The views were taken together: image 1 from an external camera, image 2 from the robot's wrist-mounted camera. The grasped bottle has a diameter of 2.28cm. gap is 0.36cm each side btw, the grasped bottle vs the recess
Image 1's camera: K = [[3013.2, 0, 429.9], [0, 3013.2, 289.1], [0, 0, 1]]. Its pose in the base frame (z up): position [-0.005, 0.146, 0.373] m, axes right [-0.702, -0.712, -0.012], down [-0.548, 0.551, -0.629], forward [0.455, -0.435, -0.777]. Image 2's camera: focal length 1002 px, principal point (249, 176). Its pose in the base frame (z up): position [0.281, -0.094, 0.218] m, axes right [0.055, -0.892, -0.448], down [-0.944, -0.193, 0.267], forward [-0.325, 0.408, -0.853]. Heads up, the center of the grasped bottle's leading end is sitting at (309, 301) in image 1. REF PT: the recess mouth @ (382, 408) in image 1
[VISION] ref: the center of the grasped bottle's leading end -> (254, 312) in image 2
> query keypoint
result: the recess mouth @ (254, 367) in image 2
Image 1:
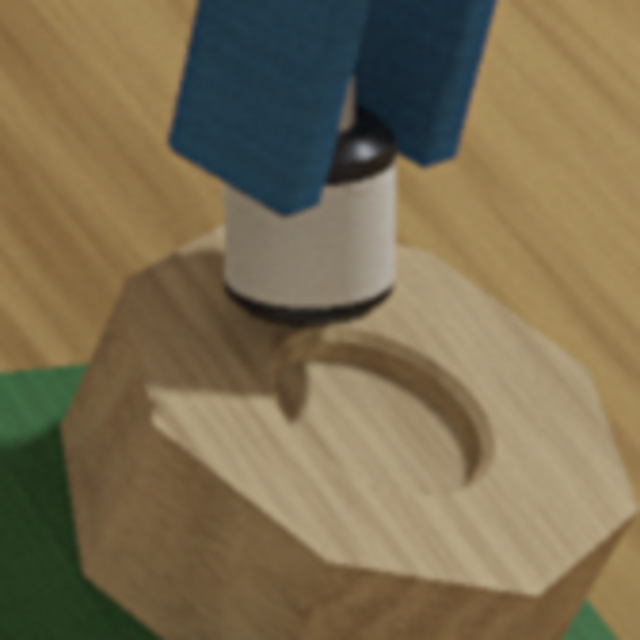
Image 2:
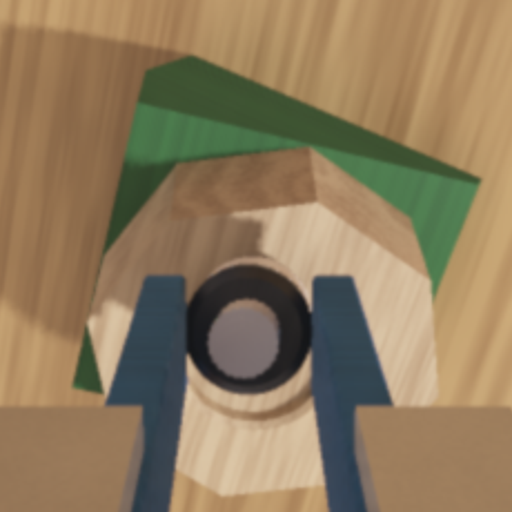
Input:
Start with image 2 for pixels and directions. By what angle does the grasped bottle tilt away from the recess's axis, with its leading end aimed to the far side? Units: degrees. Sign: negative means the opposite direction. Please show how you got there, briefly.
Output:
Leading end at (254, 312)
30 mm back along its center line: (245, 335)
If it were straight, that would be at (255, 408)
The difference has a component of 62.4 px to the near side
At about 4.85 px/mm, that's 62.4 / 4.85 = 12.9 mm
Its rear end leans asin(12.9 / 30) = 25° that way, so its leading end points to the far side
Answer: 25
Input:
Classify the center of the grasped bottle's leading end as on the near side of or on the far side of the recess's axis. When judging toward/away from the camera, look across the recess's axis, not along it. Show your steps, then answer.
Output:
Image 2: leading end at (254, 312), recess at (254, 367)
Image 1: leading end at (309, 301), recess at (382, 408)
Let g be the gap along the axis, d the offset away from image 2's camera, and s the offset to the right in image 2
s ≈ 0.0 mm
In image 2 it looks -10.7 mm out along the axis: 0.59 g + 0.81 d = -10.7
In image 1 it looks 8.4 mm out along the axis: 0.82 g - 0.23 d + 0.52 s = 8.4
Solving: g = 5.4 mm, d = -17.2 mm
Answer: near side
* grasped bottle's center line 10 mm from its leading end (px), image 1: (309, 232)
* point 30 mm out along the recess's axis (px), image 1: (470, 239)
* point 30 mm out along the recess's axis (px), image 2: (256, 465)
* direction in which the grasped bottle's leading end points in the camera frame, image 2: [0.05, 0.01, 1.00]
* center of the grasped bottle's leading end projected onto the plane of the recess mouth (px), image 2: (253, 298)
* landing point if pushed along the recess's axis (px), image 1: (295, 330)
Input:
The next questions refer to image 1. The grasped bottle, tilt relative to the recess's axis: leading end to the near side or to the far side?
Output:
near side
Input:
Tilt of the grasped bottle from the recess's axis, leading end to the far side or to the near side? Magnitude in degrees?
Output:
near side, 9°
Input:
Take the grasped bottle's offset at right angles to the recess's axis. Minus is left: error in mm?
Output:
-15.4 mm
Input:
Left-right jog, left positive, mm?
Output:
-15.4 mm
